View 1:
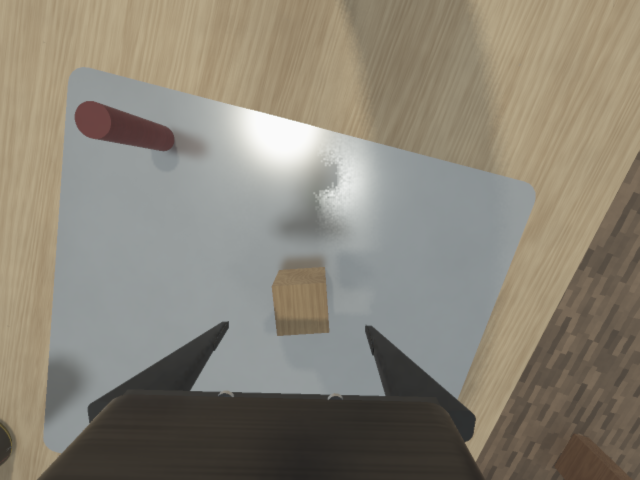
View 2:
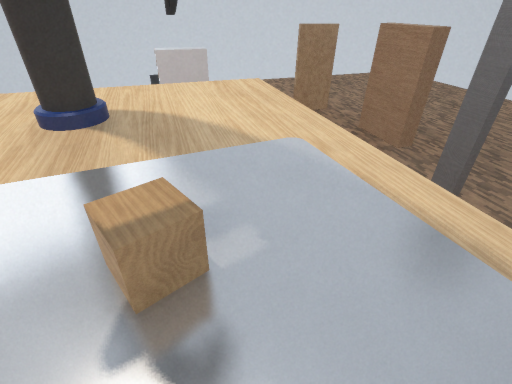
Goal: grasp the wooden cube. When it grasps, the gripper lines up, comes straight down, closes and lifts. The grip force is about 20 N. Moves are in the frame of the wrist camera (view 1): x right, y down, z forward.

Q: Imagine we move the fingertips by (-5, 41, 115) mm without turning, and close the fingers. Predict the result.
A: The fingers miss it, and close on air.

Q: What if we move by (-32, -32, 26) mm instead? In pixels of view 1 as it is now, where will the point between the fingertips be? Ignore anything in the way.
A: (250, 264)

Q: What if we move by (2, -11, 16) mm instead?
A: (302, 300)

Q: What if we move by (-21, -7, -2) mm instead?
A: (258, 314)
